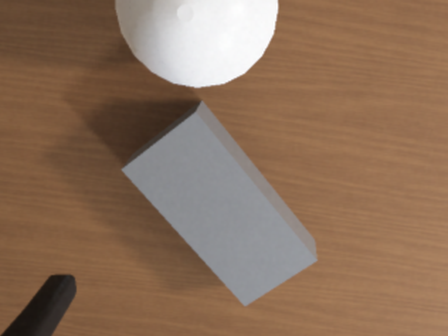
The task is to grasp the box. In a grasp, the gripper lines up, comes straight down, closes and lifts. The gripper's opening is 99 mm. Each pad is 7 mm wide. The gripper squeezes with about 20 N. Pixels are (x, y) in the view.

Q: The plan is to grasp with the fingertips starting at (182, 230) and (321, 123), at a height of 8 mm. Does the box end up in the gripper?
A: Yes
